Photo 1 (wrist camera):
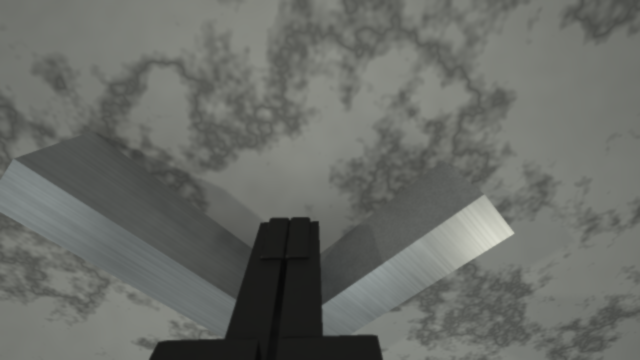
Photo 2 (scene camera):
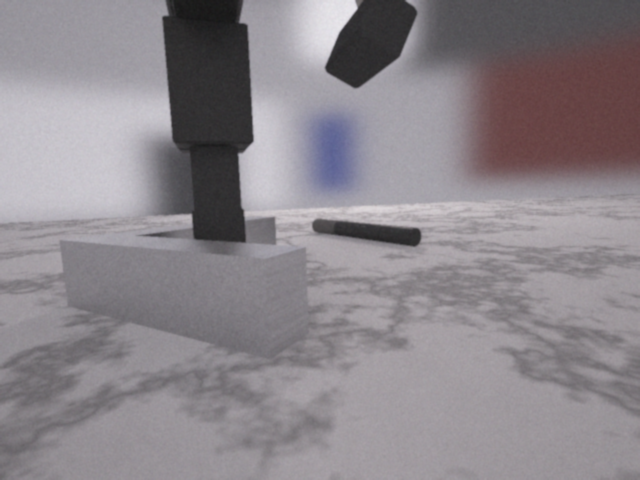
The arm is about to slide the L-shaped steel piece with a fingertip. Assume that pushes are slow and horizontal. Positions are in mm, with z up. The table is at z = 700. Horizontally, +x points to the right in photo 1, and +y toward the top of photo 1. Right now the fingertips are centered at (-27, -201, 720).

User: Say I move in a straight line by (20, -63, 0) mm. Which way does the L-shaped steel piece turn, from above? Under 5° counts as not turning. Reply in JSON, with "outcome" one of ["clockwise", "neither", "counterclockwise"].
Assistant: {"outcome": "clockwise"}

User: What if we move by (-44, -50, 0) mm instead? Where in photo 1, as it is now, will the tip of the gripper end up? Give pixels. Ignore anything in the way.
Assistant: (205, 326)

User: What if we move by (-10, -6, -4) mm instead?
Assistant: (268, 247)
